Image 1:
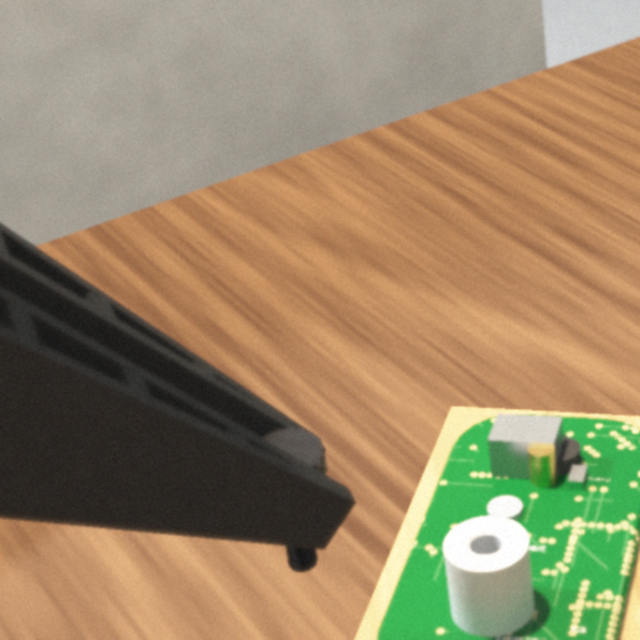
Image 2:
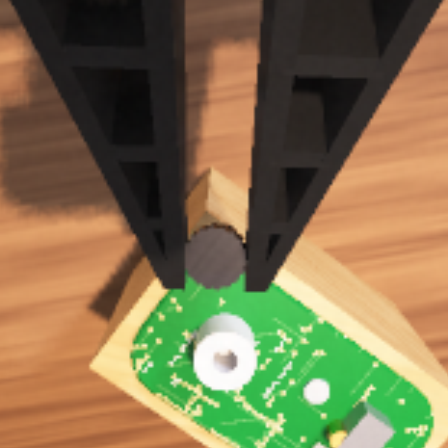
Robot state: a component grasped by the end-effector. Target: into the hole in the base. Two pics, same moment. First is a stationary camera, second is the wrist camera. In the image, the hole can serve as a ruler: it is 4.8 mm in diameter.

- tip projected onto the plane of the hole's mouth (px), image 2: (226, 227)

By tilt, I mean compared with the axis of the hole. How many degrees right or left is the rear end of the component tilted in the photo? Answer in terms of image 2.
5.6° left.

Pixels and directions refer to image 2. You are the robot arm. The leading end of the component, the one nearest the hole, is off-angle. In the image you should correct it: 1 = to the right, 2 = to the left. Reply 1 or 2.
2
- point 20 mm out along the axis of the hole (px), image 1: (473, 424)
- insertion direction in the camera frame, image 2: [-0.04, -0.25, 0.97]
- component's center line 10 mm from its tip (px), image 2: (220, 246)
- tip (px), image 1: (303, 562)
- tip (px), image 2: (226, 235)
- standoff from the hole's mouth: 7 mm
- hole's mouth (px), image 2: (225, 361)
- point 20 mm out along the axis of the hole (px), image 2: (225, 404)
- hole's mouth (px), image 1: (486, 543)

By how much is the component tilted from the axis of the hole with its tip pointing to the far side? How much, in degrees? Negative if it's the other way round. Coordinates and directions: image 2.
+0.8
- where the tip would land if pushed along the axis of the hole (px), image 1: (310, 604)

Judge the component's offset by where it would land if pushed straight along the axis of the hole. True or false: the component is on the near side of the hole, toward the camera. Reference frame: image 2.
True

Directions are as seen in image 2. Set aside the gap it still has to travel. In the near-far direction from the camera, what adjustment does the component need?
Move it farther from the camera.

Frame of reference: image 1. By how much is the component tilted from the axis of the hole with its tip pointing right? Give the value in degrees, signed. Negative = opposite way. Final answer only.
-1.0
